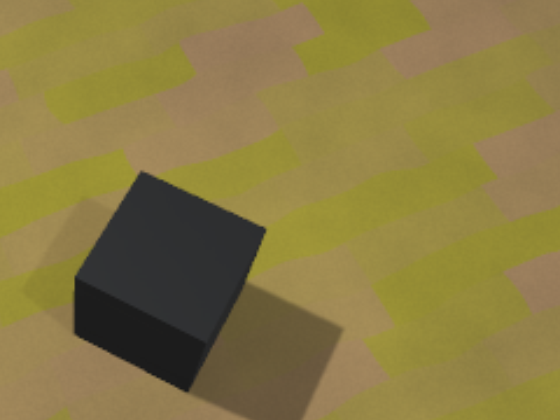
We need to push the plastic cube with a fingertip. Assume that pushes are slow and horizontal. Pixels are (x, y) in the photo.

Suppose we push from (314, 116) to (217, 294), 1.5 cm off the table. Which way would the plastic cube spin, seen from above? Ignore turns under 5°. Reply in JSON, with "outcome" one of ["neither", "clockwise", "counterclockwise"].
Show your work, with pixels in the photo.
In the photo, it goes mostly down.
The center of mass is at (164, 284).
The push's line passes right of the center of mass.
Pushing down, right of the center of mass, turns it clockwise.
Answer: {"outcome": "clockwise"}
